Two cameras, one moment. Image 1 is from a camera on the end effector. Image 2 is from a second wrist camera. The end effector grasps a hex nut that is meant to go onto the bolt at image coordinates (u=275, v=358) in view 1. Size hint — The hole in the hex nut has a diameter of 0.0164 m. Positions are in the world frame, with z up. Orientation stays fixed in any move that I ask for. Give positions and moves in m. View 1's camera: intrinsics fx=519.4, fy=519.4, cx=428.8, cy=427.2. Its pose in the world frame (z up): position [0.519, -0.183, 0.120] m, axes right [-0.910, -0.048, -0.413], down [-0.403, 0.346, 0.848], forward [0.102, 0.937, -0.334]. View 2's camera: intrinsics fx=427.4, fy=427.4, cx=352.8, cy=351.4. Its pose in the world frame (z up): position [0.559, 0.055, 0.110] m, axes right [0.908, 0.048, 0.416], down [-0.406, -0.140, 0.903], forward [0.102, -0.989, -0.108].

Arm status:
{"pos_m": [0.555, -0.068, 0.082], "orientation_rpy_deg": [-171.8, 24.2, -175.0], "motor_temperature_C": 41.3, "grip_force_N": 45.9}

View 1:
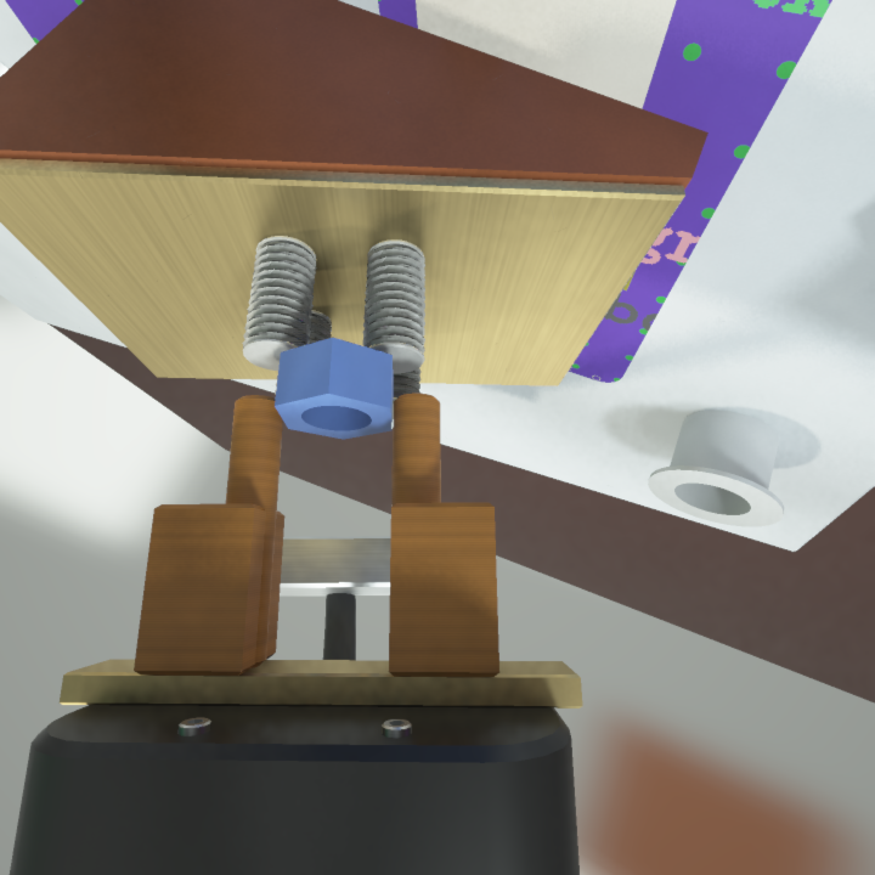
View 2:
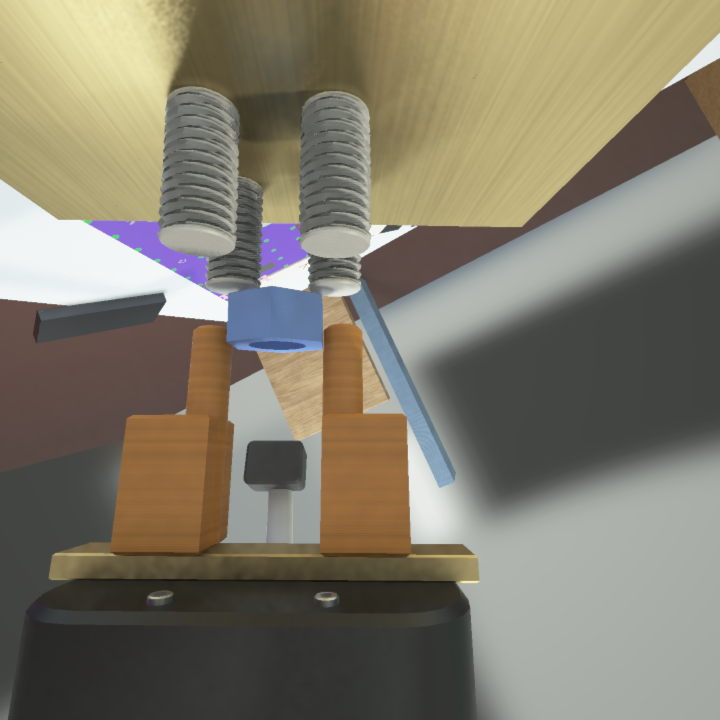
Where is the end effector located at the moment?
[0.555, -0.068, 0.082]
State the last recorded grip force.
45.9 N
